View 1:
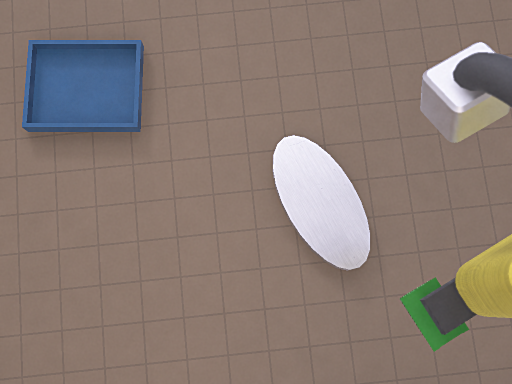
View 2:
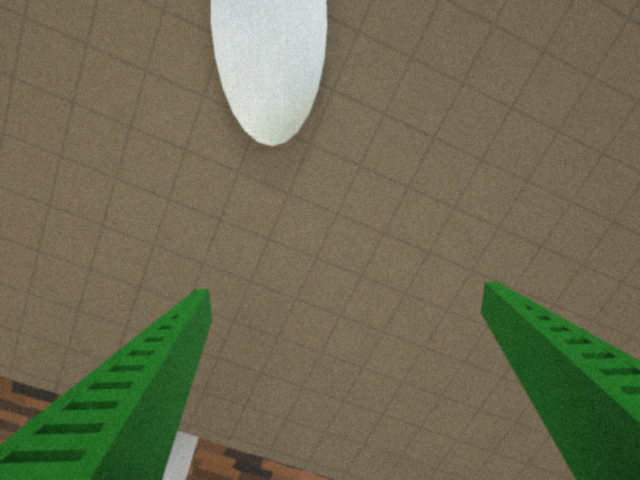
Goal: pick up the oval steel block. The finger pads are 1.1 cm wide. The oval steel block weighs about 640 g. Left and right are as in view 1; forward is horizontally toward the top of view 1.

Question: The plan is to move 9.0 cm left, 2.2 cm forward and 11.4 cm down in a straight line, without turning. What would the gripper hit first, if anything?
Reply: Nothing
